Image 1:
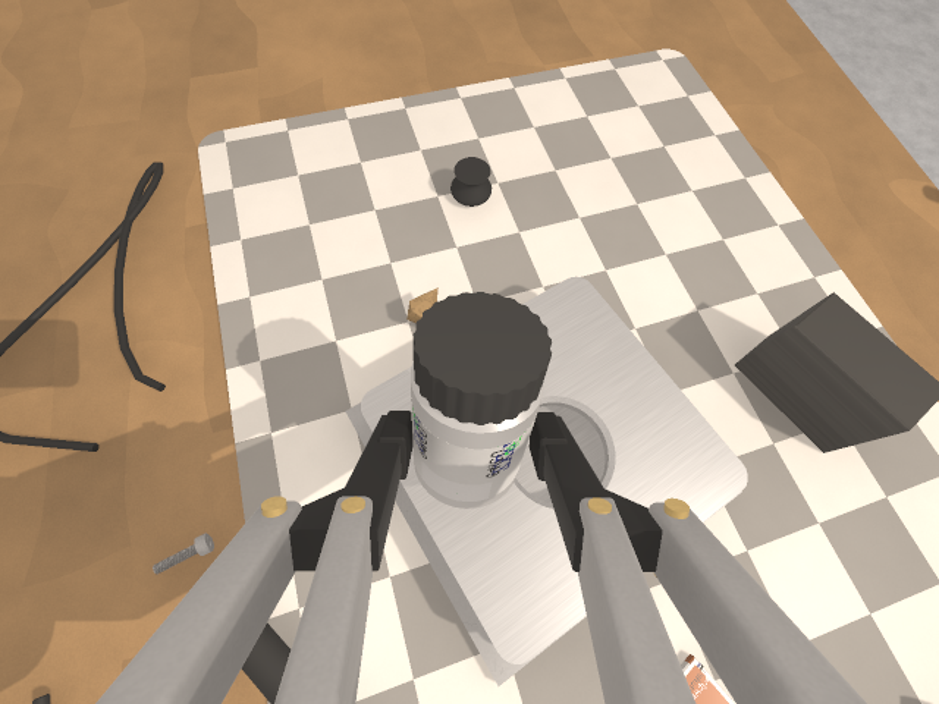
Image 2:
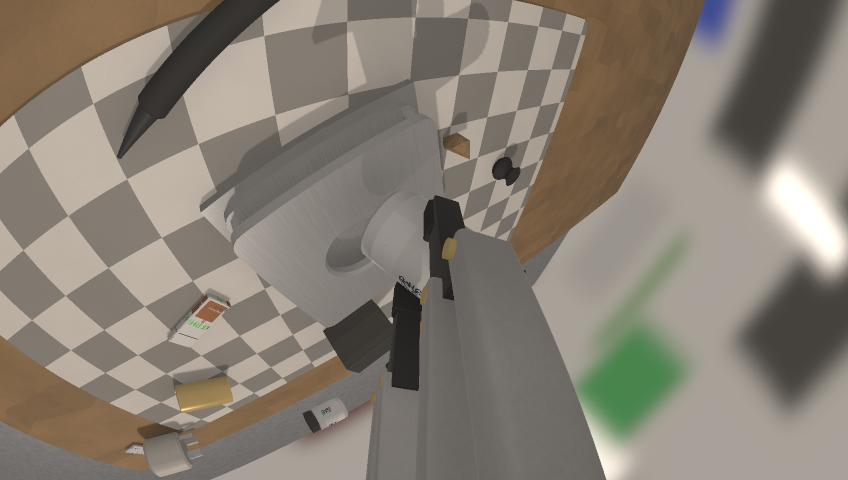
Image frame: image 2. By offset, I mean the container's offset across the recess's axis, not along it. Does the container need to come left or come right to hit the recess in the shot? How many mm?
Left, 18.2 mm
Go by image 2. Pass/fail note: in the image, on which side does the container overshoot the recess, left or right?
Right
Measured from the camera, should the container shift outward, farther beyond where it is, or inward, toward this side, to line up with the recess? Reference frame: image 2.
Outward
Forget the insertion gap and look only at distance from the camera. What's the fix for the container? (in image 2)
Move it away from the camera.
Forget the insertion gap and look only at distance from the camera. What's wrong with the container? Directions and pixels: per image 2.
Too close to the camera.
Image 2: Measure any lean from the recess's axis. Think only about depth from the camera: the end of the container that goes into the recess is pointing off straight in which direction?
Toward the camera
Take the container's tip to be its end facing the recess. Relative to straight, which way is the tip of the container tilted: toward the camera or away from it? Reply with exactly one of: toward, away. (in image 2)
toward
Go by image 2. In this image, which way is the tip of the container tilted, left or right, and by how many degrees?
Left, 12 degrees
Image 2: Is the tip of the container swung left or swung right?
It's swung left.
